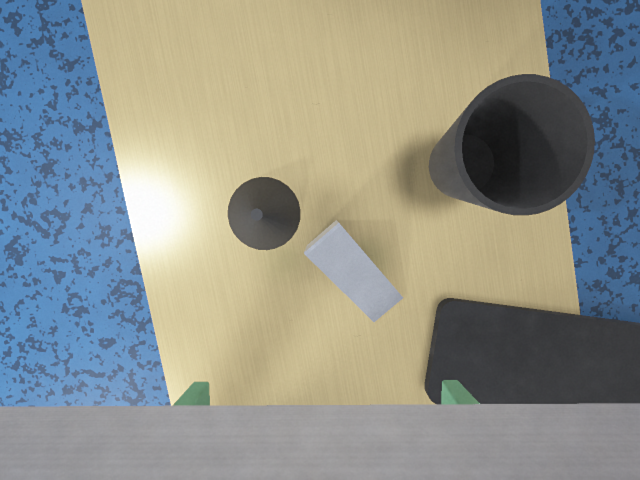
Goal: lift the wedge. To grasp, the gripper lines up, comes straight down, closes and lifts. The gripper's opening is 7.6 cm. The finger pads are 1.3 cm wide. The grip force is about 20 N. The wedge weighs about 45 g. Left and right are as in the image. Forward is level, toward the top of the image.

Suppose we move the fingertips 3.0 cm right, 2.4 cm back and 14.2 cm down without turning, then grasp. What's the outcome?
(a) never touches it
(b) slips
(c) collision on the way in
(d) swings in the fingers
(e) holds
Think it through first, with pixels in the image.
Open fingertips: (312, 331) and (420, 330)
Their height above the table: 0.7 cm
Way in: clear.
Between the pads: nothing. They close 0.3 cm short of it.
Answer: a
